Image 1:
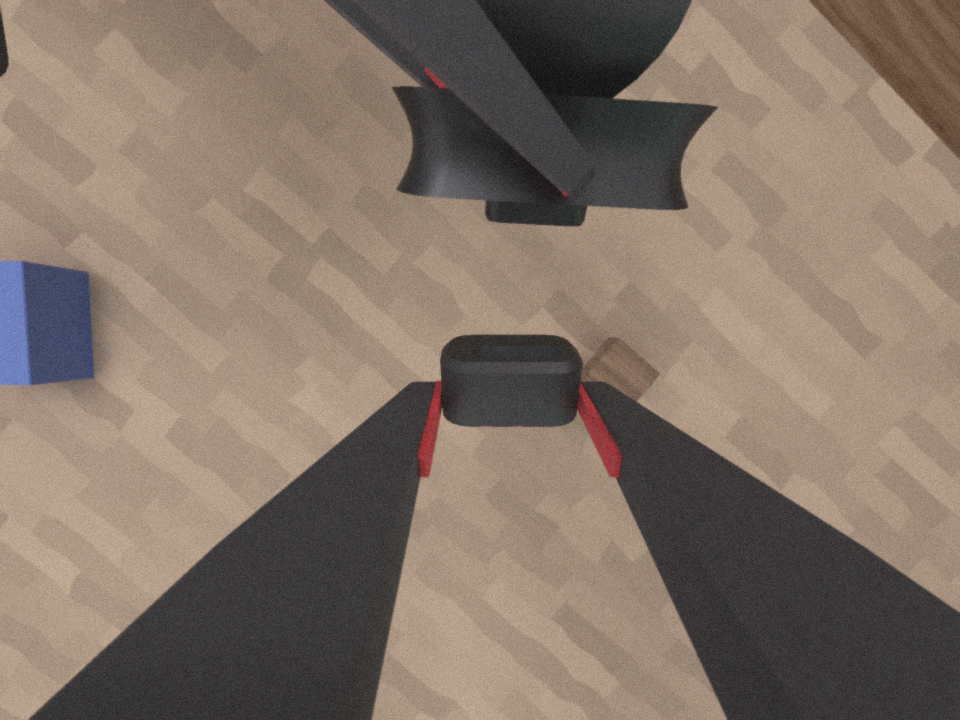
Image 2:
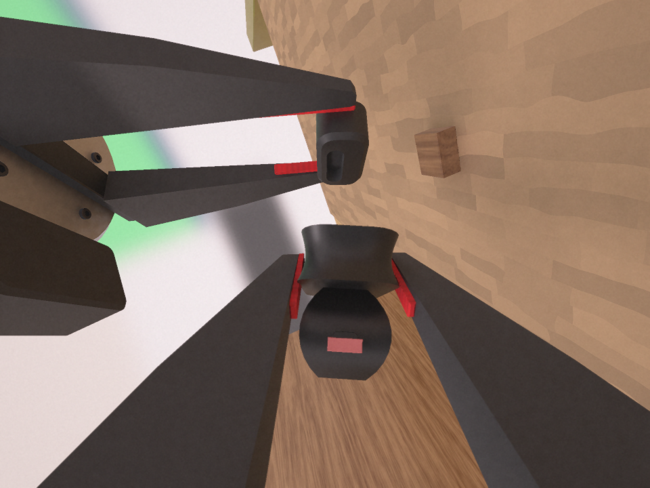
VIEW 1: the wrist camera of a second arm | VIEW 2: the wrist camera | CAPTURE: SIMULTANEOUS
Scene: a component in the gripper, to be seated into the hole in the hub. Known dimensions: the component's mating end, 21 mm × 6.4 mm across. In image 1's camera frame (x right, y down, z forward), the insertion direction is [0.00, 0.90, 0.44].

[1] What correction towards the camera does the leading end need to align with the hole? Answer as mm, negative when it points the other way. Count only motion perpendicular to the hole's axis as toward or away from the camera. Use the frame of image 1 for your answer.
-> +3.9

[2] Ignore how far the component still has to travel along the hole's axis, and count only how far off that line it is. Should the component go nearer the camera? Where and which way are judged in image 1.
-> Yes

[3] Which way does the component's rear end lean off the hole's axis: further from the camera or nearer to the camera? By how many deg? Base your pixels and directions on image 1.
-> 4° nearer

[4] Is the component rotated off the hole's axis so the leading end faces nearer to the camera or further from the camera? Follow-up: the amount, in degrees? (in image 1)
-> 4° further

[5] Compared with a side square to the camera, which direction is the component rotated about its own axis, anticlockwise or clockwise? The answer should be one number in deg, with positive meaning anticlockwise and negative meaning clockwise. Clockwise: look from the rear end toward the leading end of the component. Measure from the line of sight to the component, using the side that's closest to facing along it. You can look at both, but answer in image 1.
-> +8

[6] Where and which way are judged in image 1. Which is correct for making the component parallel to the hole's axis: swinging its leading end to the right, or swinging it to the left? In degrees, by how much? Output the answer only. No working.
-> 4° right

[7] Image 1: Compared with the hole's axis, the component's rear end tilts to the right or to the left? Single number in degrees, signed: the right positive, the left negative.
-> +4

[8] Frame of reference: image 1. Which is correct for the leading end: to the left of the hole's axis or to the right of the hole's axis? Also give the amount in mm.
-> 2.2 mm right
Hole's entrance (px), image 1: (517, 351)
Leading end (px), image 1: (534, 221)
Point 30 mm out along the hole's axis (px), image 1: (523, 216)
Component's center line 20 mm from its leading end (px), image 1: (547, 109)
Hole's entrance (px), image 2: (334, 167)
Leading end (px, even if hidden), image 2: (346, 235)
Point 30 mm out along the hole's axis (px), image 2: (337, 236)
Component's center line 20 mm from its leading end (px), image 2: (343, 287)
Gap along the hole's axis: 28.5 mm
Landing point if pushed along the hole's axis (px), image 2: (343, 171)
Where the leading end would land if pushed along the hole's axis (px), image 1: (527, 345)

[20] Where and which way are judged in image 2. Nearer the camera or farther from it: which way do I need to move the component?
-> Nearer the camera.

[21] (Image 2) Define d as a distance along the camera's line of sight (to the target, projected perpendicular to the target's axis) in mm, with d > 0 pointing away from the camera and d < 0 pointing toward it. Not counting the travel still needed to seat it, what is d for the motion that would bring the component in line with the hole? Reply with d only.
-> -2.9
